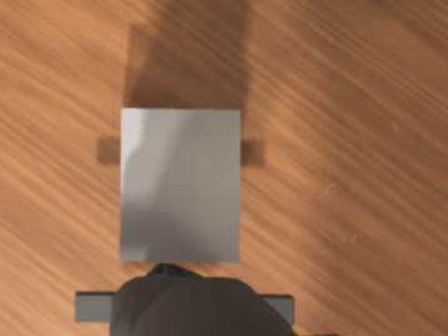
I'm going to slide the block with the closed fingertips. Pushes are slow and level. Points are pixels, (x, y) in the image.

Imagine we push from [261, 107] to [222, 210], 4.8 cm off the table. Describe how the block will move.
It slides, and turns clockwise by about 10° (seen from above).
